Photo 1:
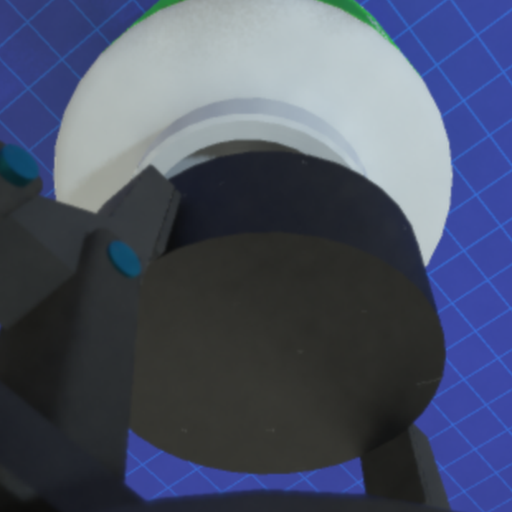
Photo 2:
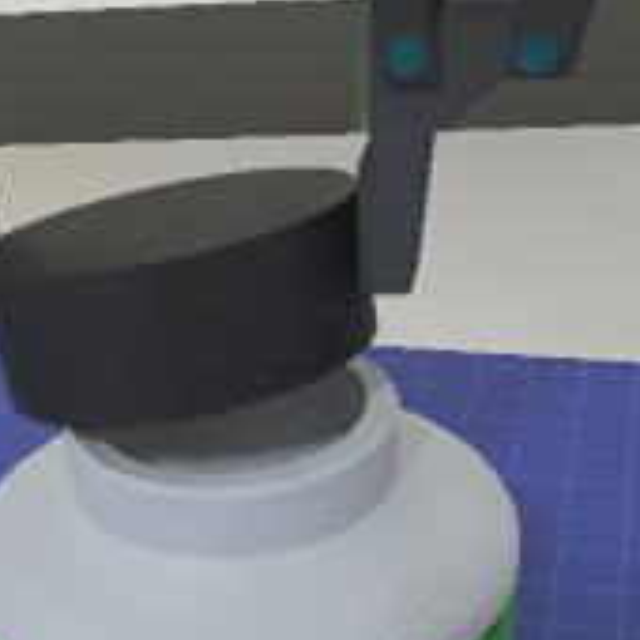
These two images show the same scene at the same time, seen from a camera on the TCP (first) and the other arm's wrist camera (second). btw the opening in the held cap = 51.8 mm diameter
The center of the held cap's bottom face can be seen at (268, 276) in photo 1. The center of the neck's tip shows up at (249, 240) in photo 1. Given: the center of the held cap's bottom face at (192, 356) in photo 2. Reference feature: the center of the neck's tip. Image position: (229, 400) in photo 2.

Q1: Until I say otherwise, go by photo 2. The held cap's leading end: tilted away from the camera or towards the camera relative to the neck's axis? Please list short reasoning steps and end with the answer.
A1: If it were straight, the held cap would be seen about 64° from end-on
It's seen about 74° from end-on
Its rear end leans 74 - 64 = 10° away from the camera, so its leading end points towards the camera
=> Towards

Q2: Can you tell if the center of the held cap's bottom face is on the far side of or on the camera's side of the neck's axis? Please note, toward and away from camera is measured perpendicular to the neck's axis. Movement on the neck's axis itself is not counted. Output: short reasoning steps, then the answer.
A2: Photo 2: leading end at (192, 356), neck at (229, 400)
Photo 1: leading end at (268, 276), neck at (249, 240)
Let g be the gap along the axis, d the offset away from photo 2's camera, and s the offset to the right in photo 2
s ≈ -5.1 mm
In photo 2 it looks 7.0 mm out along the axis: 0.88 g + 0.48 d + 0.01 s = 7.0
In photo 1 it looks 6.3 mm out along the axis: 0.48 g + 0.78 d - 0.41 s = 6.3
Solving: g = 7.6 mm, d = 0.7 mm
=> Far side

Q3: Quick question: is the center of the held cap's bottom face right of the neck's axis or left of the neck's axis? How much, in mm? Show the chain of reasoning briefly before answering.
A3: Leading end at (192, 356), neck at (229, 400)
Gap along the axis ≈ 7.5 mm
Pushed straight on, it lands at (196, 401)
Its miss has a component of 33.2 px left
Scale that way ≈ 6.52 px/mm
Offset = 33.2 / 6.52 = 5.1 mm
=> 5.1 mm left

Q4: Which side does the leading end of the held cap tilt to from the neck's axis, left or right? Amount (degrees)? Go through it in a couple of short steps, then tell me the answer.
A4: Leading end at (192, 356)
20 mm back along its center line: (164, 224)
If it were straight, that would be at (180, 228)
The difference has a component of 16.2 px left
At about 7.04 px/mm, that's 16.2 / 7.04 = 2.3 mm
Its rear end leans asin(2.3 / 20) = 7° that way, so its leading end points right
=> 7° right
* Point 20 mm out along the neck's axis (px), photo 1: (244, 299)
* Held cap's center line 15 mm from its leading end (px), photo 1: (268, 340)
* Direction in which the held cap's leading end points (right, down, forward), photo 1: [-0.01, -0.51, 0.86]
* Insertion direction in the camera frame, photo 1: [0.00, -0.33, 0.95]
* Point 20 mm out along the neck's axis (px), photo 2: (220, 278)
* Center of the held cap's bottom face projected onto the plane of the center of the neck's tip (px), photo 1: (269, 256)

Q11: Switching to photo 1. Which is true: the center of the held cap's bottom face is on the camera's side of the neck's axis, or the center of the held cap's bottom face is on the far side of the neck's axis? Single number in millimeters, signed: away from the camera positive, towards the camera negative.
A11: 3.2

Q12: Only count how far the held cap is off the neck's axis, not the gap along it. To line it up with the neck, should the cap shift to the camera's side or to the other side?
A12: the camera's side
